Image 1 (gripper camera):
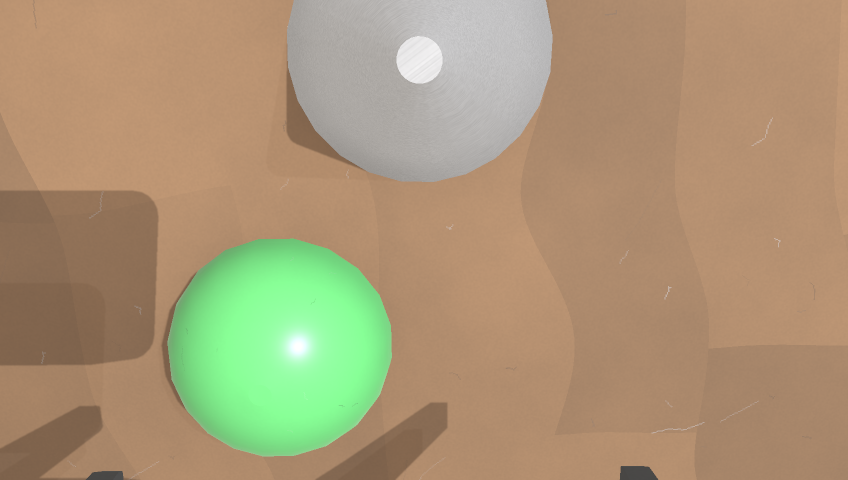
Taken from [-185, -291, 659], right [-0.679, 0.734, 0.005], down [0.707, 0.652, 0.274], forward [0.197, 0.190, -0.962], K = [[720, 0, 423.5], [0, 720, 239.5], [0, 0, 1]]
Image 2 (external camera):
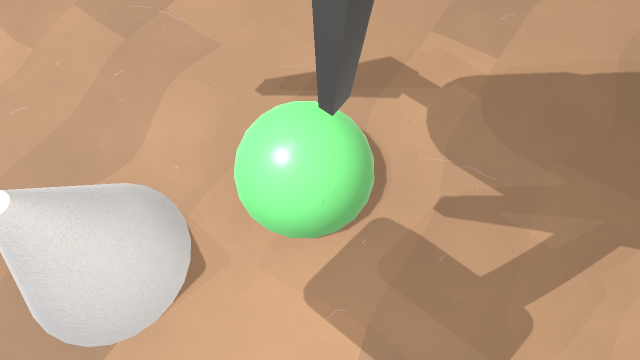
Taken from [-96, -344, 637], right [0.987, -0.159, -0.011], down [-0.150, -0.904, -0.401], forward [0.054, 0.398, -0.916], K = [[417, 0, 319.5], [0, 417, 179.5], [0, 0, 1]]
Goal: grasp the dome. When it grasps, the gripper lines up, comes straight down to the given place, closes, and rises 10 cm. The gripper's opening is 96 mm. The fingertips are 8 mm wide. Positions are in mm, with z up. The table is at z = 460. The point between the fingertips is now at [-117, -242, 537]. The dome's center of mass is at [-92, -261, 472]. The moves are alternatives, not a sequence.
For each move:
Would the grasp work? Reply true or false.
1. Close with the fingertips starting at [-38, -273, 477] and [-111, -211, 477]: false
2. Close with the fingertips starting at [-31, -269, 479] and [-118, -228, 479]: false
